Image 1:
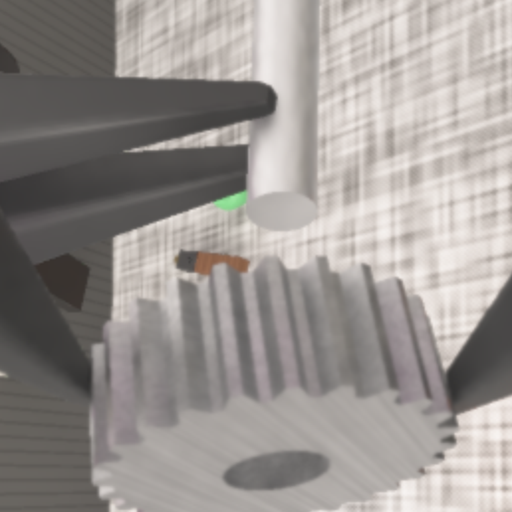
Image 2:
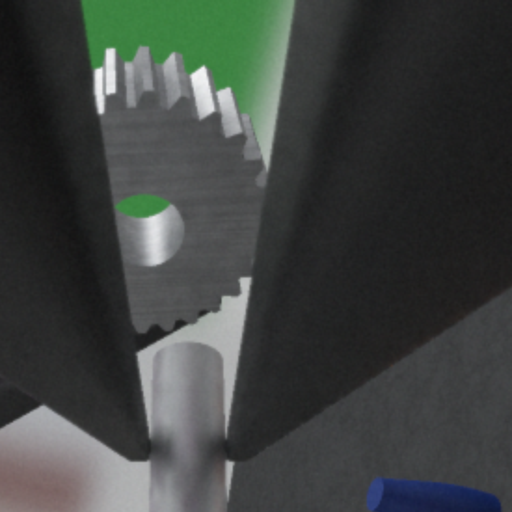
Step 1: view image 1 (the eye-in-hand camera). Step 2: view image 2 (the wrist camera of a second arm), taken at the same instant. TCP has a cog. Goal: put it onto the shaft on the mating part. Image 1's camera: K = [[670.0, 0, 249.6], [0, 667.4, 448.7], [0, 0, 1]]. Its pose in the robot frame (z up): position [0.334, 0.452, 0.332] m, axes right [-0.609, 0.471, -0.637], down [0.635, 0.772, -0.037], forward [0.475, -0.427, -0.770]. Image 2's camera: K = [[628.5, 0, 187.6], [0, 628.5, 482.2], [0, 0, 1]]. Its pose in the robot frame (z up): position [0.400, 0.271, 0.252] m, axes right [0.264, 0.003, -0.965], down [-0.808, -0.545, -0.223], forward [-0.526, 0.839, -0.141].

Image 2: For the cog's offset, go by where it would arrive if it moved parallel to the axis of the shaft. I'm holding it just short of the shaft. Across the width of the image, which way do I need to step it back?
To the right.

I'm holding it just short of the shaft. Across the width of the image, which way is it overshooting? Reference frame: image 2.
To the left.

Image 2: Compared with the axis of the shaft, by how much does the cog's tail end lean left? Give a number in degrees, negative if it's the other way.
4

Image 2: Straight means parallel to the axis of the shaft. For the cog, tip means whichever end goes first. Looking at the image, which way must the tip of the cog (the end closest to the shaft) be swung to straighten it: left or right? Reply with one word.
left

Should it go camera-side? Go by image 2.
Yes.

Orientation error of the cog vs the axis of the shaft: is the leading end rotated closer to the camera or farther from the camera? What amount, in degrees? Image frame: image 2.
closer, 13°

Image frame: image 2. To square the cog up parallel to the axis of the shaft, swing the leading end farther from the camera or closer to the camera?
farther
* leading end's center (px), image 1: (260, 364)
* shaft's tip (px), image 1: (281, 212)
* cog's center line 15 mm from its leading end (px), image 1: (274, 456)
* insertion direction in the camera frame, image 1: [0.03, -0.98, 0.21]
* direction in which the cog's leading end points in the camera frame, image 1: [-0.12, -0.92, 0.38]
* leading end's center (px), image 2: (144, 232)
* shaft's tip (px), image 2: (188, 362)
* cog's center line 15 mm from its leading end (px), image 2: (141, 190)
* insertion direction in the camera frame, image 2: [0.00, 0.92, -0.39]
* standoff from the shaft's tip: 31 mm
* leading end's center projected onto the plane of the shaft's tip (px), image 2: (140, 366)
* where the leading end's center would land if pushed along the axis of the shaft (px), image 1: (266, 184)

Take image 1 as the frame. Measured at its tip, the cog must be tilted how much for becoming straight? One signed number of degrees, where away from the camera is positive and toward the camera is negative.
-10°
